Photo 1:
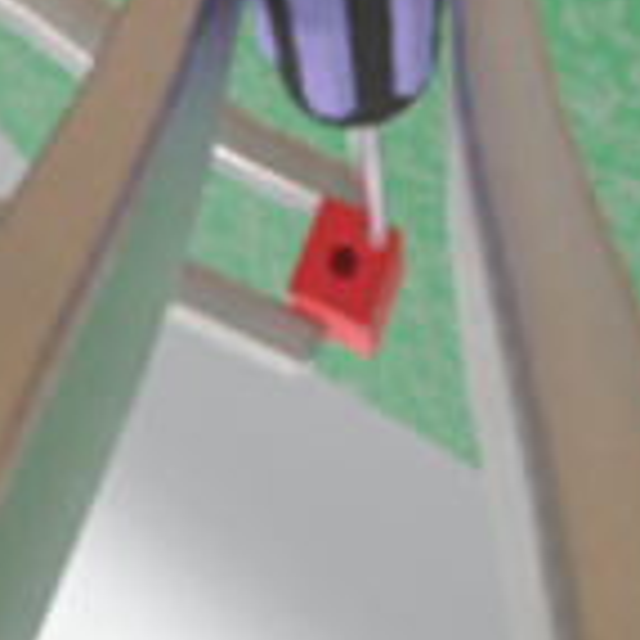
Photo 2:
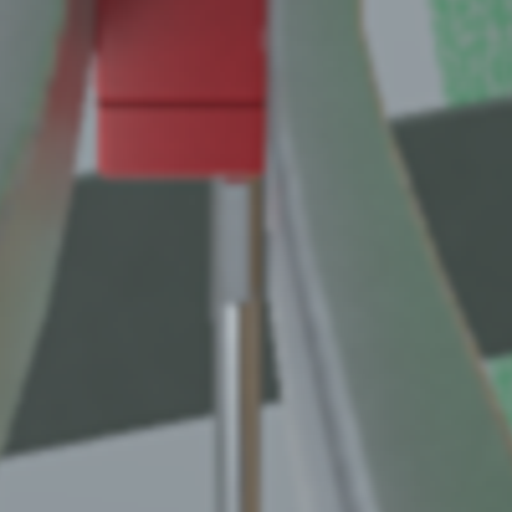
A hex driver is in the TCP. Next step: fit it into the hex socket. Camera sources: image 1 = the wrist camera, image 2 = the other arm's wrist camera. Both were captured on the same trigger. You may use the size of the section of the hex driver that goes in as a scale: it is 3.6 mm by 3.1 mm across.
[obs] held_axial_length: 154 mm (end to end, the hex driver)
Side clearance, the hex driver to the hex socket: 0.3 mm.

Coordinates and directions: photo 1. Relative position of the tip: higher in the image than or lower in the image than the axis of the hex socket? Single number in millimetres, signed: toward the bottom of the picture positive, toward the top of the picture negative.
-1.9
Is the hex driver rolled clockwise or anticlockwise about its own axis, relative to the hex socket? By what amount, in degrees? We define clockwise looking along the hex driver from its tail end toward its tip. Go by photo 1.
Hard to tell from this view: probably between 28° clockwise and 7° anticlockwise. A closer look or another angle would help.
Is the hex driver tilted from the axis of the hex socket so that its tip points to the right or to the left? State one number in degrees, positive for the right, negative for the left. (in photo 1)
-1
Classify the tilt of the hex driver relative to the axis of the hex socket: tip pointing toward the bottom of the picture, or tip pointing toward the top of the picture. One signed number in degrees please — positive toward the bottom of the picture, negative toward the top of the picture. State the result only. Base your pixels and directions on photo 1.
0
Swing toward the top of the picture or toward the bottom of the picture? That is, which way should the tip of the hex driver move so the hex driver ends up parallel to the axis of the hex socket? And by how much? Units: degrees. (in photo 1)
0°
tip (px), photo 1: (376, 234)
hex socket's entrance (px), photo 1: (343, 259)
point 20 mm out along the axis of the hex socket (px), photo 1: (334, 226)
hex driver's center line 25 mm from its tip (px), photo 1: (372, 190)
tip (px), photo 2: (236, 167)
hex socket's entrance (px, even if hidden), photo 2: (187, 130)
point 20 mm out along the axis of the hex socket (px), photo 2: (190, 381)
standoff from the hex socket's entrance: 5.1 mm
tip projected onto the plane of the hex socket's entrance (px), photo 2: (235, 103)
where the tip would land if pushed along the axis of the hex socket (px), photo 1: (378, 242)
